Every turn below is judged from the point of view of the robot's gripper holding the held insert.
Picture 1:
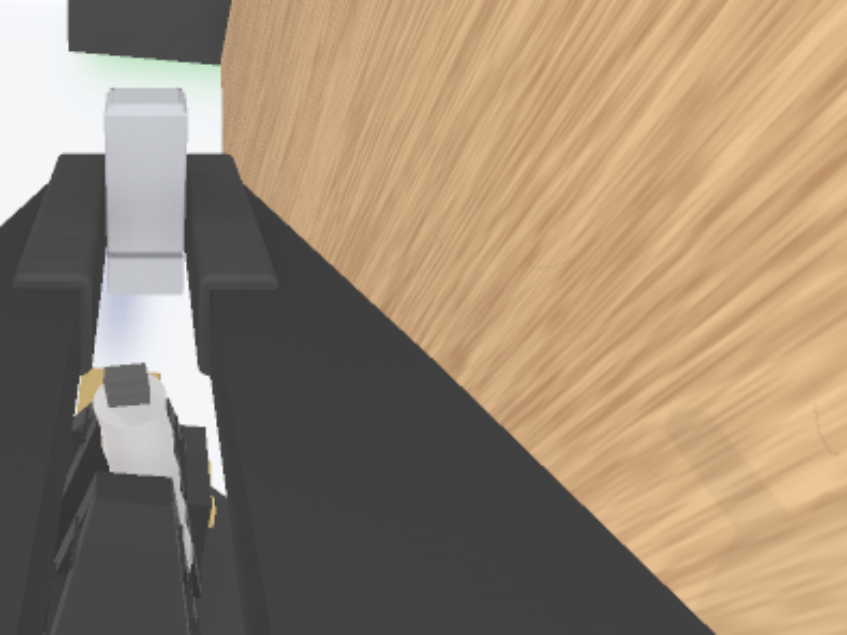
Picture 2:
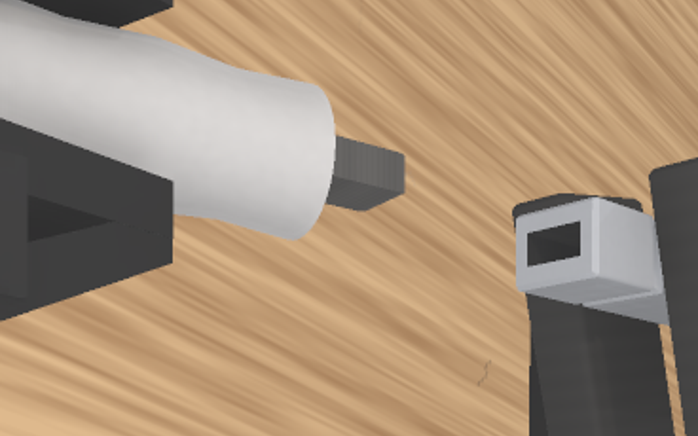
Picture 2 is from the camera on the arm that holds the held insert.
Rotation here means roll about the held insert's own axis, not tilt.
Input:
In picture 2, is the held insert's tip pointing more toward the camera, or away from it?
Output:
away
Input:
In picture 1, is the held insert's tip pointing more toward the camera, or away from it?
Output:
toward
